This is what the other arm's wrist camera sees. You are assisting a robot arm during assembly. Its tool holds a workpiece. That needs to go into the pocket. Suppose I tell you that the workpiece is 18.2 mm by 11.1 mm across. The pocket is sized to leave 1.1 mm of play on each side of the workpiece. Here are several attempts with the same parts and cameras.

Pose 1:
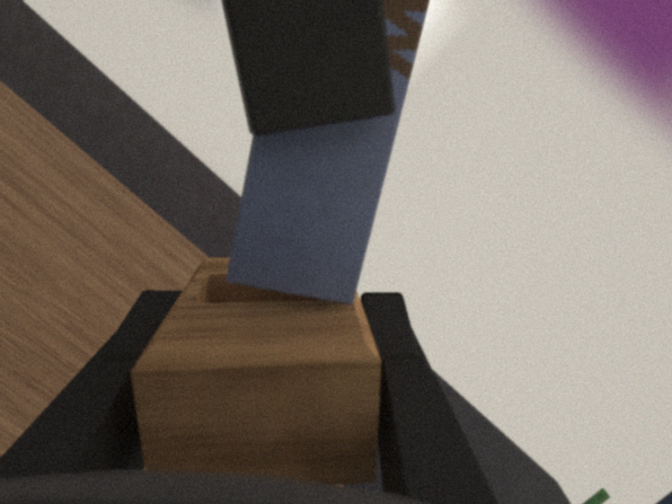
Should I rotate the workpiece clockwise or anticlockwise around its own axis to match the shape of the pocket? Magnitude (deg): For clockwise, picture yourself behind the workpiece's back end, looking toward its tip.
1.8 degrees clockwise

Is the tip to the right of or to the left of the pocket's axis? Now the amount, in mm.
4 mm right

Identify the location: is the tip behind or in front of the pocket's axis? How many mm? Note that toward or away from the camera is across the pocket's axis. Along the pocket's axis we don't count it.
6 mm in front

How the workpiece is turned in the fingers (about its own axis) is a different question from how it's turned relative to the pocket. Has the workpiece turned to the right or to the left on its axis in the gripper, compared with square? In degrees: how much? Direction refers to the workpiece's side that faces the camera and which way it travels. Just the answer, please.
0.1 degrees left

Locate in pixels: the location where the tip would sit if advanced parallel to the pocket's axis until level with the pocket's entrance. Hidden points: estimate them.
x=290, y=298

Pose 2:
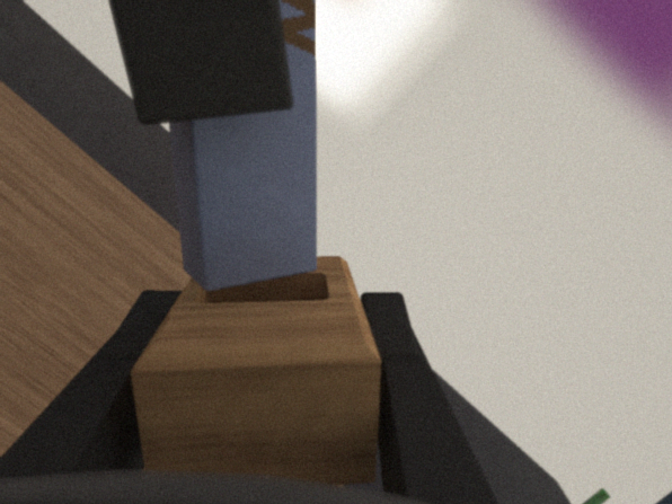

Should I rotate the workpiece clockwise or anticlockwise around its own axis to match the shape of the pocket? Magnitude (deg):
27.8 degrees clockwise

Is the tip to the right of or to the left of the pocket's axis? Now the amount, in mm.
2 mm left

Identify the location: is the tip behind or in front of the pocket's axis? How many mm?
0 mm

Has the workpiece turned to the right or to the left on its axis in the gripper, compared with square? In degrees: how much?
27.8 degrees right

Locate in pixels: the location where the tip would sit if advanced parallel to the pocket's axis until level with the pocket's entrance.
x=252, y=287

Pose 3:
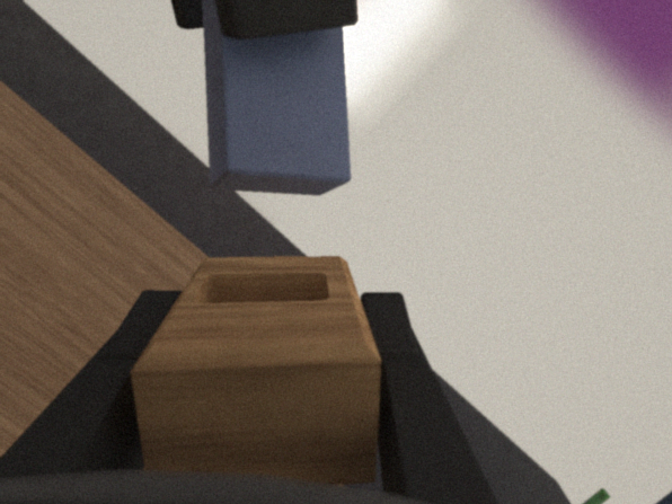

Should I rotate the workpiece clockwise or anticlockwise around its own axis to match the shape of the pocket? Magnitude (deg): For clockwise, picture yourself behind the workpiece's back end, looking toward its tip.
22.6 degrees clockwise

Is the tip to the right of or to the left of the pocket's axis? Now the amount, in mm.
3 mm right

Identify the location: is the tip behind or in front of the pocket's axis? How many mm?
3 mm in front

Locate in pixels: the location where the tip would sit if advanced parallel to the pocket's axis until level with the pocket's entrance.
x=283, y=291

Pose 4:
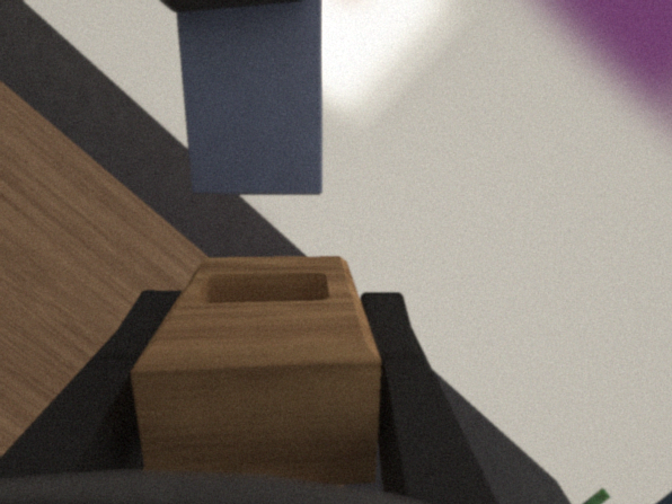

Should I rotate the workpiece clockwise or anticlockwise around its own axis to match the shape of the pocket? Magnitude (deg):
0.0 degrees

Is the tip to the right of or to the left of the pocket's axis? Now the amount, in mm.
0 mm

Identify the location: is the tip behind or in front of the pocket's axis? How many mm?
0 mm

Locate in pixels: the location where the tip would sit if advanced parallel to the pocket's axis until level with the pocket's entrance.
x=265, y=286

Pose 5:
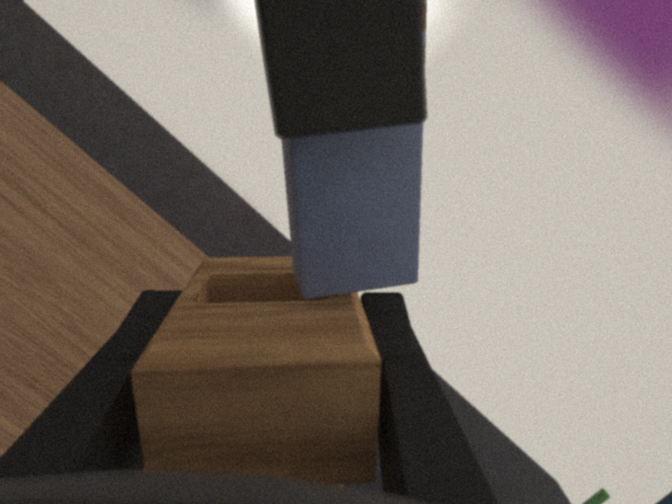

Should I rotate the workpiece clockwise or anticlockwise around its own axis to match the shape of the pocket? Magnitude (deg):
8.1 degrees clockwise

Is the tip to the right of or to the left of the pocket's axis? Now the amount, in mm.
14 mm right

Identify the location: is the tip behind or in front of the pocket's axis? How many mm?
2 mm in front

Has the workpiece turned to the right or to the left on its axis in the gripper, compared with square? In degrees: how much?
7.9 degrees right

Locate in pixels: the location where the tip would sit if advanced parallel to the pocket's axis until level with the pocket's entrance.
x=353, y=289
